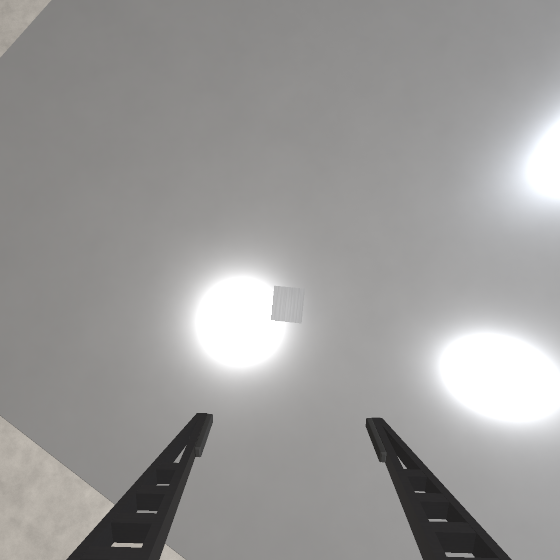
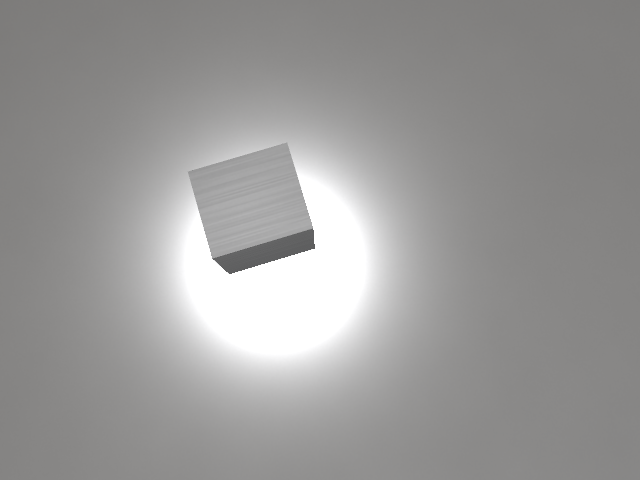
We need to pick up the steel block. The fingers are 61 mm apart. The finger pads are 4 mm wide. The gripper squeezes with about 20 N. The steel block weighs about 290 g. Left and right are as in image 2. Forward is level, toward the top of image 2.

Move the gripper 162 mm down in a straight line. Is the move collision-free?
Yes.
